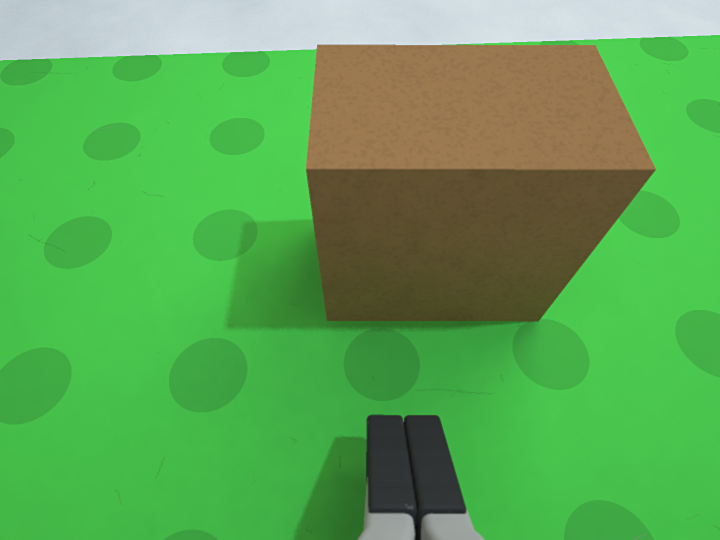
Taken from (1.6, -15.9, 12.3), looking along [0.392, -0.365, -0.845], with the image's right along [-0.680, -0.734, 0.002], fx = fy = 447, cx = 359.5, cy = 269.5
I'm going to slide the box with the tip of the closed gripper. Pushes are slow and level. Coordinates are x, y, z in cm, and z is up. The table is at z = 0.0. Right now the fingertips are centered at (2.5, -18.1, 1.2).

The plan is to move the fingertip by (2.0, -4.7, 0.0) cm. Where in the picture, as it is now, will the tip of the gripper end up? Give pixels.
(466, 273)

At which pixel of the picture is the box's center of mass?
(442, 201)

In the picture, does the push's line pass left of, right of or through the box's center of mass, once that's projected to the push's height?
Right of it

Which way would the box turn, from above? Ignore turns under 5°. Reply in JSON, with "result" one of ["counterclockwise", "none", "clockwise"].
{"result": "counterclockwise"}
